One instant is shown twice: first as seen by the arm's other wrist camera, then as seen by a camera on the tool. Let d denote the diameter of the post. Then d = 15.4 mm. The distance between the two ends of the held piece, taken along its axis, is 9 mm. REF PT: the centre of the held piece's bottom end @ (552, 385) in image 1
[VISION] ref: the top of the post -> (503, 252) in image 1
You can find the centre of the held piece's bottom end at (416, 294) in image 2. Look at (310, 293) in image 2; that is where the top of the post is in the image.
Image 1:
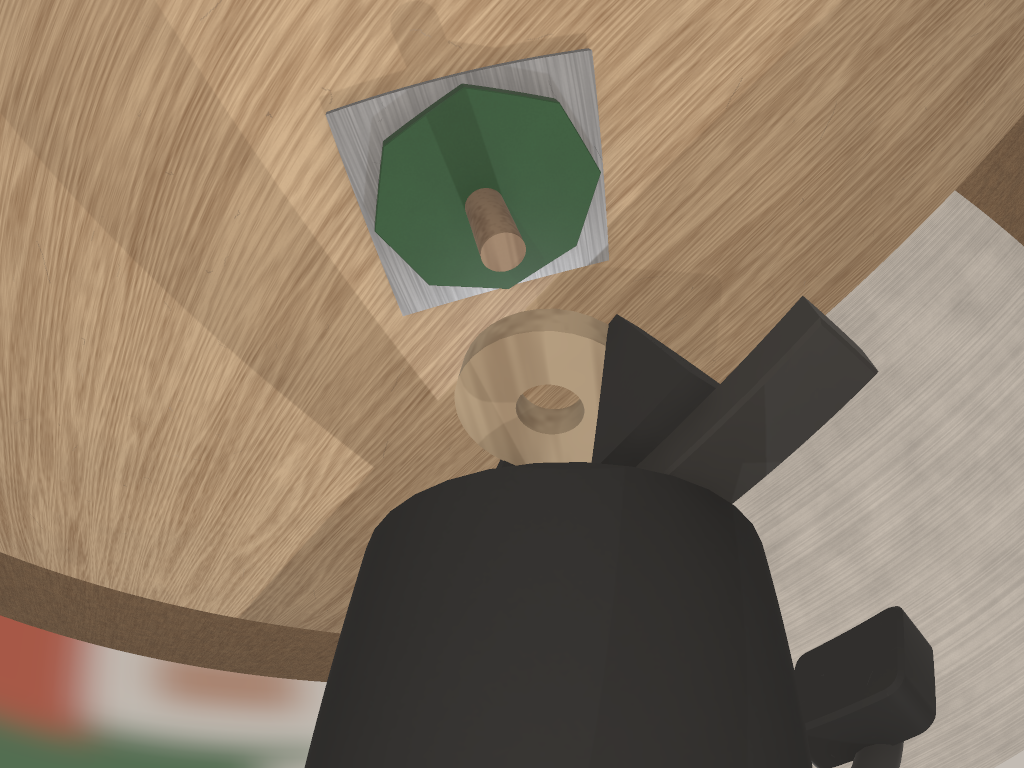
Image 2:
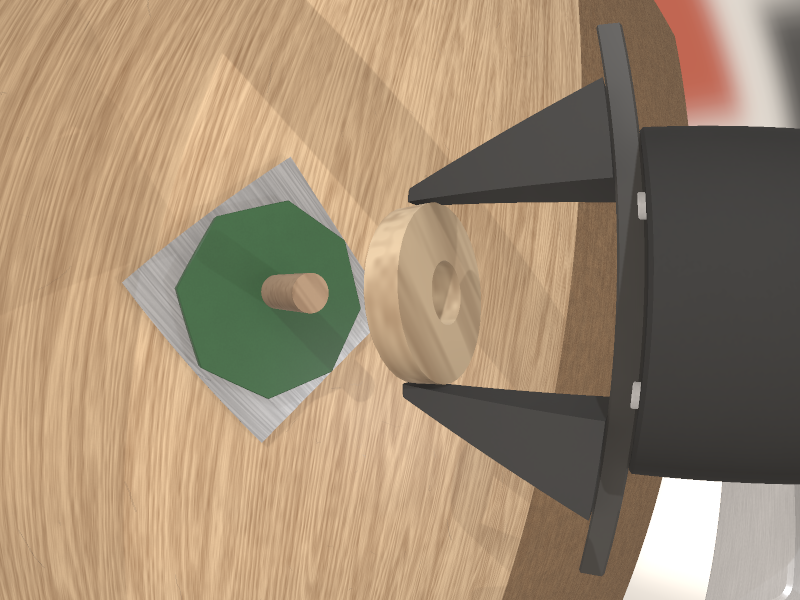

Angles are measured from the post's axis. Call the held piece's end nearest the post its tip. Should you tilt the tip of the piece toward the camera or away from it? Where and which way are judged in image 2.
away

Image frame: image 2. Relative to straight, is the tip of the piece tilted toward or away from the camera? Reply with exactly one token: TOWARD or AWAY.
TOWARD

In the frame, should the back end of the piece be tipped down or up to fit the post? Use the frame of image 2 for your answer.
down

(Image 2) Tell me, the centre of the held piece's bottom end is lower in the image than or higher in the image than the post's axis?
higher
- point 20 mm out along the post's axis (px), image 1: (517, 286)
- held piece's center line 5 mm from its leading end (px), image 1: (551, 399)
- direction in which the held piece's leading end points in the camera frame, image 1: [0.12, -0.65, 0.75]
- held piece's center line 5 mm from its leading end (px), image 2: (433, 293)
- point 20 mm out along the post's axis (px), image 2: (336, 294)
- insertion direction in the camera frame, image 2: [-0.61, -0.03, 0.79]
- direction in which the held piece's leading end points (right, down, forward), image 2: [-0.84, 0.05, 0.54]
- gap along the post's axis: 62 mm
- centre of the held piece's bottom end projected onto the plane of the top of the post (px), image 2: (311, 291)
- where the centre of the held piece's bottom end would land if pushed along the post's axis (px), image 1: (501, 253)
